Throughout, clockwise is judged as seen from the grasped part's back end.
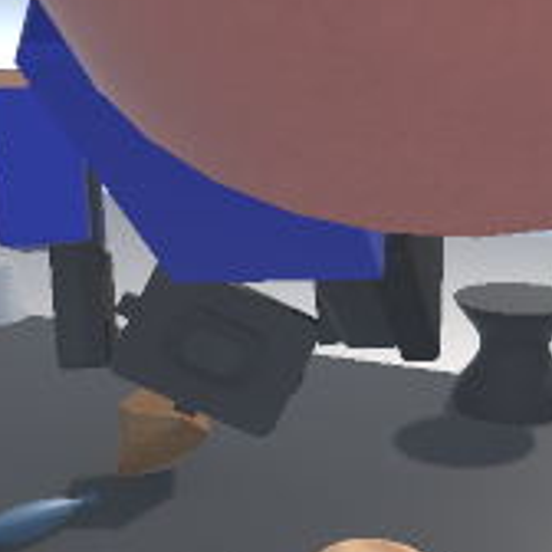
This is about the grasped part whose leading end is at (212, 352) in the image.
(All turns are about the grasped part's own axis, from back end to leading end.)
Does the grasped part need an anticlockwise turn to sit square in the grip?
No
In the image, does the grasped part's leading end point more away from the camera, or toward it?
Toward
